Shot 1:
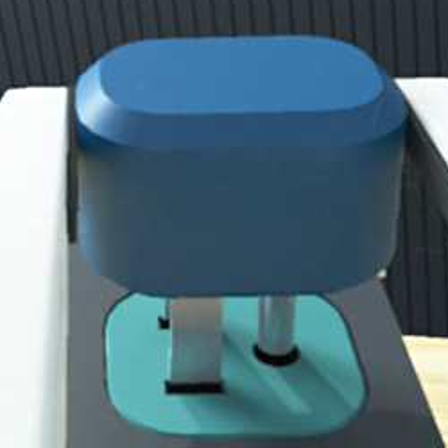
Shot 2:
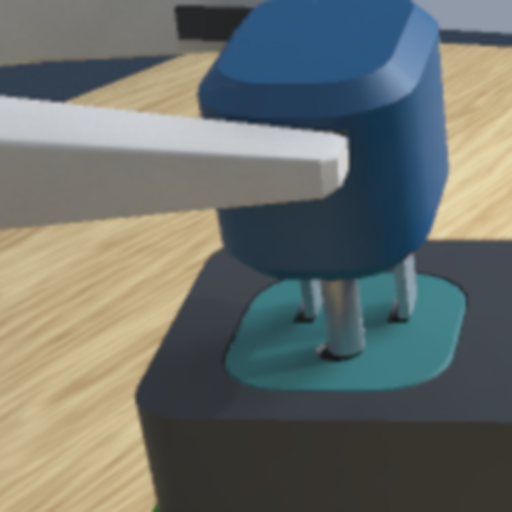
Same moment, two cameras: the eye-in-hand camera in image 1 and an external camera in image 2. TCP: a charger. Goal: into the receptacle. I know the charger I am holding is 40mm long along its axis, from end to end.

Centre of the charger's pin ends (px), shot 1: (230, 346)
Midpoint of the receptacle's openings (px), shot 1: (230, 352)
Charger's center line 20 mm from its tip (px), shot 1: (233, 215)
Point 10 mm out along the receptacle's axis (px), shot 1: (232, 288)
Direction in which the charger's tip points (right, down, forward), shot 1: [0.03, 0.92, 0.39]
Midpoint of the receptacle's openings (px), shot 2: (347, 328)
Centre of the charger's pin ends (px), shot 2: (355, 327)
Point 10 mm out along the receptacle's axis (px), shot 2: (339, 259)
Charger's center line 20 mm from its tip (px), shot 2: (338, 186)
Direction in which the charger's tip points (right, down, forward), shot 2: [0.04, 0.81, 0.58]
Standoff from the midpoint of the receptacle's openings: 0.2 mm
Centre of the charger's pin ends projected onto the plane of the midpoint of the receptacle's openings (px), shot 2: (355, 328)
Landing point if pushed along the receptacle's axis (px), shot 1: (230, 347)
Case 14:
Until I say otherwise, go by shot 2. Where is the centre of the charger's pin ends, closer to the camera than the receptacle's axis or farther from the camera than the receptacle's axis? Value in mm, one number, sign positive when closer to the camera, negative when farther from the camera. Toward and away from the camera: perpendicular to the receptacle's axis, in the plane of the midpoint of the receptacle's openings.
0.3
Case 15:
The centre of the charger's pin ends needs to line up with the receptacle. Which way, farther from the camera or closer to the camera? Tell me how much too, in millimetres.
0.3 mm farther
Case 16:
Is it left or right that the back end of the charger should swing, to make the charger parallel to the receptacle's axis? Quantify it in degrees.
0 degrees
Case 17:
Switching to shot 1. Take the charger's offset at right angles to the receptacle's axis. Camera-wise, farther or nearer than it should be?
Farther
